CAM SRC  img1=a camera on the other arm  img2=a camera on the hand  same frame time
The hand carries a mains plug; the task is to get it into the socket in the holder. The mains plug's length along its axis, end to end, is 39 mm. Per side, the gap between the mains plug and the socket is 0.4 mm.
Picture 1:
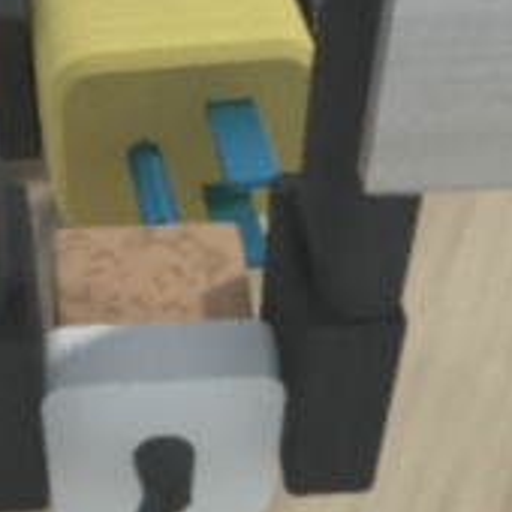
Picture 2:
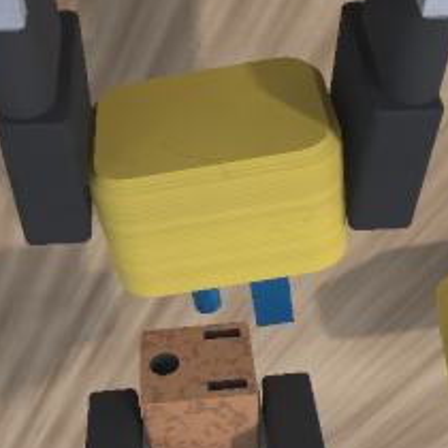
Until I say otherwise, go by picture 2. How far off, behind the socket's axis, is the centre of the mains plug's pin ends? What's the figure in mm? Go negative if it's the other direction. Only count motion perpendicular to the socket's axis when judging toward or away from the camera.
1.8
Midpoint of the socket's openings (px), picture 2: [196, 361]
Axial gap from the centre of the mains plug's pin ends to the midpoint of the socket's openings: 12.5 mm
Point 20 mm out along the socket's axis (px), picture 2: [187, 279]
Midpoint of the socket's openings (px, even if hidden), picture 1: [146, 291]
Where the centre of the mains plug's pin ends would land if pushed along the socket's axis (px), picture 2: [244, 349]

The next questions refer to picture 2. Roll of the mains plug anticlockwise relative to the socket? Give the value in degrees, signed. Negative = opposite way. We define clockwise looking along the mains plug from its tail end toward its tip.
0
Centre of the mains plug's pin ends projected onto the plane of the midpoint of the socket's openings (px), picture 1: [222, 299]
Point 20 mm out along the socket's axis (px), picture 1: [135, 186]

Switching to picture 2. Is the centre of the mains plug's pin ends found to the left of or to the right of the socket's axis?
Right

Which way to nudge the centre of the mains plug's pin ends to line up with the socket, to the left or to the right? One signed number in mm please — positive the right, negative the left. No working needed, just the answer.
-8.9
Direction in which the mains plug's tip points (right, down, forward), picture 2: [0.14, 0.70, 0.70]

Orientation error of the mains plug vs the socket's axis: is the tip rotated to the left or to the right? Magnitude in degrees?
5 degrees right
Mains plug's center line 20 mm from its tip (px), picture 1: [182, 131]
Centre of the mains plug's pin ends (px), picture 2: [241, 300]

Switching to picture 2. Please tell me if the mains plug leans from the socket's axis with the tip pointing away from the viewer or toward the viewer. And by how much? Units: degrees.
3 degrees away

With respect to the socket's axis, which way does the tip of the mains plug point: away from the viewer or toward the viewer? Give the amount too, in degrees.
3 degrees away
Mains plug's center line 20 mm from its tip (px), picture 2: [225, 214]
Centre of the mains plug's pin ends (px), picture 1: [211, 232]

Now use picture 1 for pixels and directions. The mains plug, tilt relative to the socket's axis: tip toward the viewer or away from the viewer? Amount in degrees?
4 degrees away

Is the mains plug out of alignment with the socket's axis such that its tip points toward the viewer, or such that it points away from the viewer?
Away
